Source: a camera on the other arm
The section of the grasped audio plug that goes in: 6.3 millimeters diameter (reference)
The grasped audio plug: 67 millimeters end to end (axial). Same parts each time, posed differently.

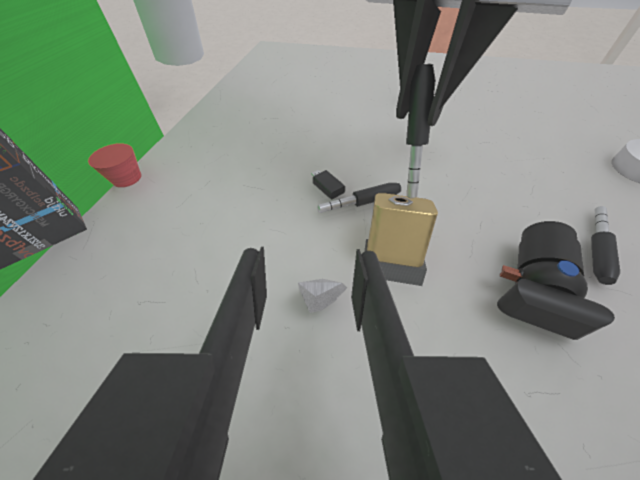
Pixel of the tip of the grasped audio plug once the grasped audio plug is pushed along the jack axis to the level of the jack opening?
(411, 200)
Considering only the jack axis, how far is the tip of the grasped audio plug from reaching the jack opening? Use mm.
1.6 mm

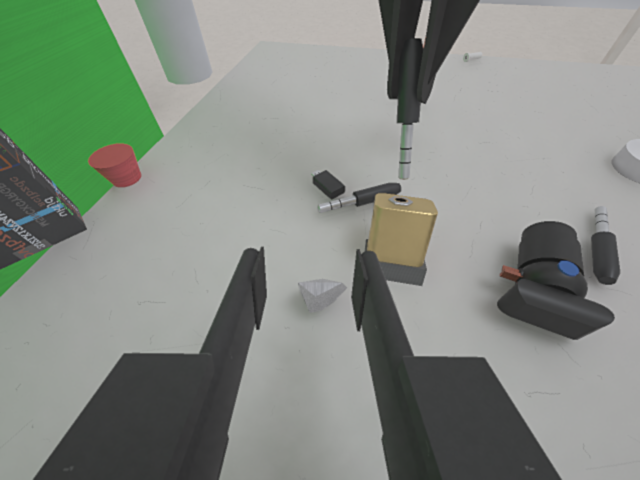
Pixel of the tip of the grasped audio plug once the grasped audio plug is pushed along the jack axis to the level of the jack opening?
(399, 198)
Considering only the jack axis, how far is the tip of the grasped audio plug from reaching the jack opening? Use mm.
11.7 mm

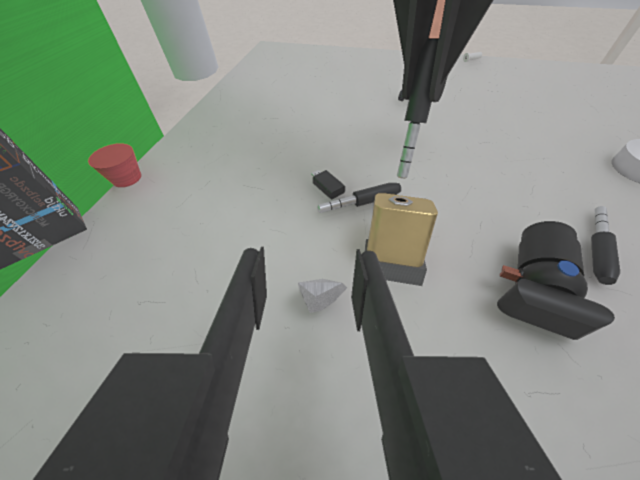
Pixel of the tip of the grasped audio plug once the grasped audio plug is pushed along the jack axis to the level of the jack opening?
(397, 197)
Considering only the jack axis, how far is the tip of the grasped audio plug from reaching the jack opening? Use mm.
12.1 mm

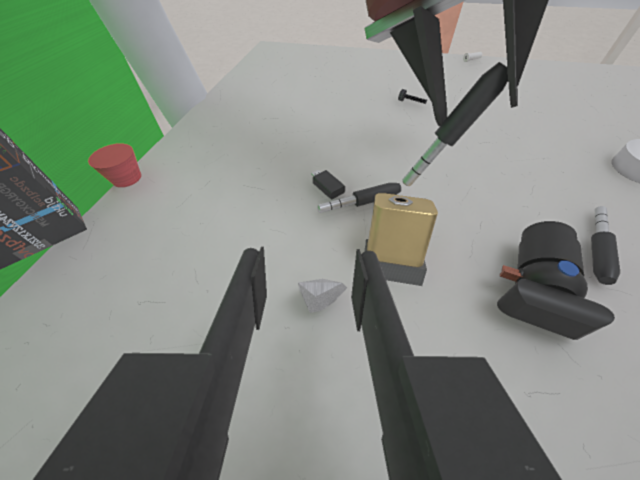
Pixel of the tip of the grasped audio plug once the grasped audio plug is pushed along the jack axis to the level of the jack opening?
(402, 198)
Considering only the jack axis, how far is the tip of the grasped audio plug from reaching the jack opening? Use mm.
9.2 mm

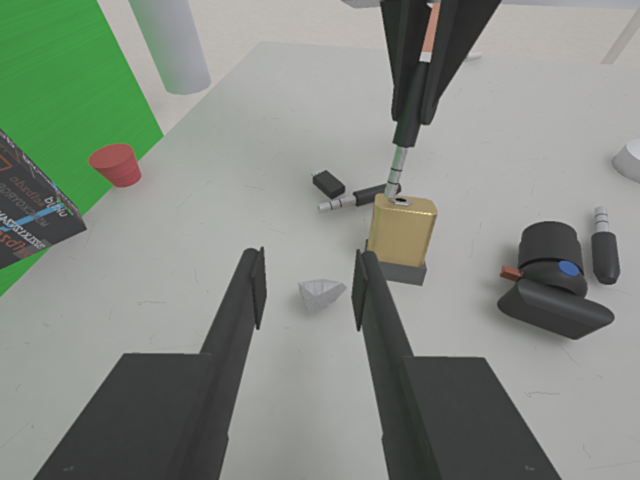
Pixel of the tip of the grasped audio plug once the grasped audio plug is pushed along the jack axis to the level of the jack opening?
(388, 200)
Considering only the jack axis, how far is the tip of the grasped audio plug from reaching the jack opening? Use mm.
1.7 mm

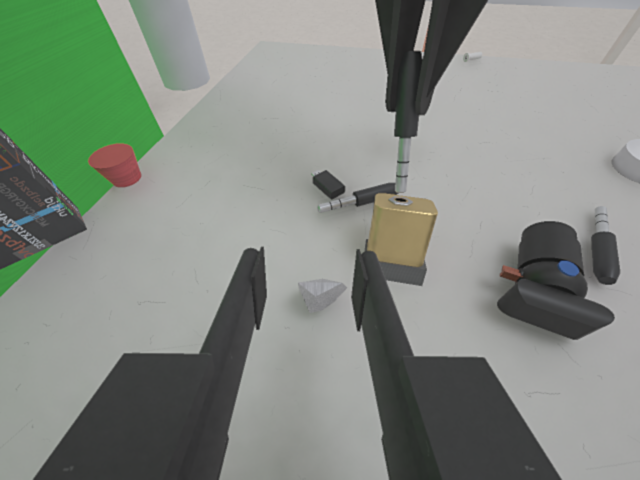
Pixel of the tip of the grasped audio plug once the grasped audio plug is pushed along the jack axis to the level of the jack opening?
(398, 201)
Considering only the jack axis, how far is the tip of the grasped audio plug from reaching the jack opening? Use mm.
5.9 mm

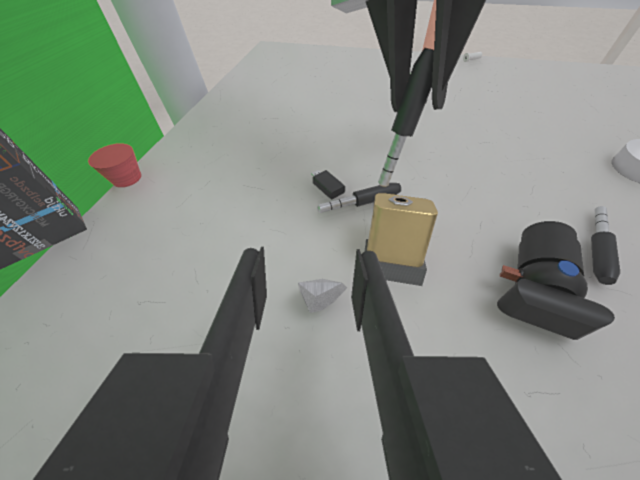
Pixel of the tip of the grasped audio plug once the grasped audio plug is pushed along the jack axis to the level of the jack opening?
(380, 197)
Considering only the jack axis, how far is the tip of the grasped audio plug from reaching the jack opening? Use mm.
7.5 mm

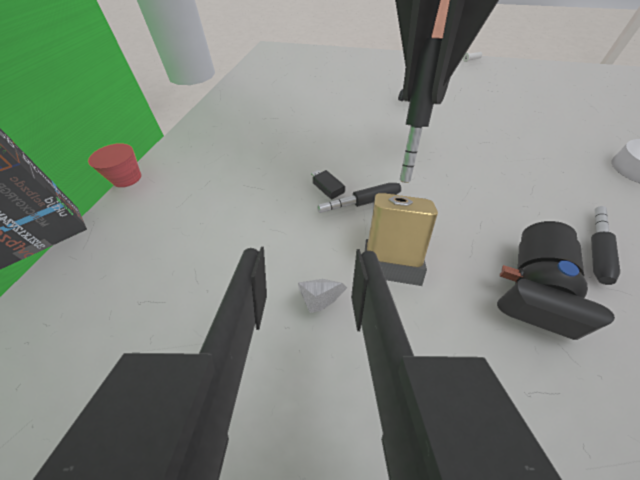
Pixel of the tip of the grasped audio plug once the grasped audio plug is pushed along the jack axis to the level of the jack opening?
(400, 199)
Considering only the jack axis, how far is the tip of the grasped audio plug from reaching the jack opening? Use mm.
11.0 mm
